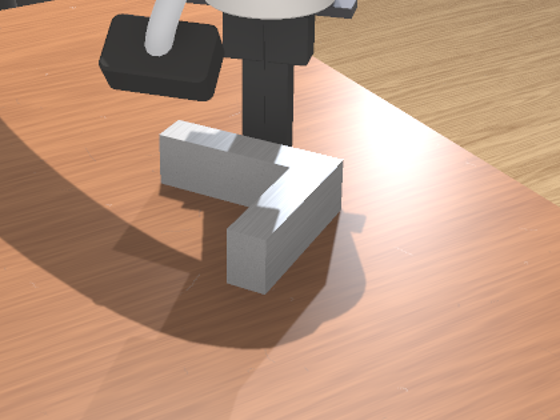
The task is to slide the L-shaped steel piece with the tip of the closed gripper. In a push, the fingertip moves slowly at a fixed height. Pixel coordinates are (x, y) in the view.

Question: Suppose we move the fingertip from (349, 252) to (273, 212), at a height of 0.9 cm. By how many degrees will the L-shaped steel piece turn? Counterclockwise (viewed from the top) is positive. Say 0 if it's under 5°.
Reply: 0
